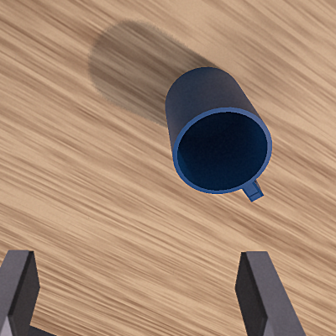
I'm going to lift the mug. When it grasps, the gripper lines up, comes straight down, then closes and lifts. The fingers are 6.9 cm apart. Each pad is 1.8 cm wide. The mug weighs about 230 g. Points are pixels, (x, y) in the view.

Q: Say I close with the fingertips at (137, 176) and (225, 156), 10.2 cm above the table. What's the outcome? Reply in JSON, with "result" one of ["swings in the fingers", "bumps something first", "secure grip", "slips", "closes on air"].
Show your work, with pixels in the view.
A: Way in: clear.
Between the pads: nothing. They close 0.4 cm short of it.
Answer: {"result": "closes on air"}
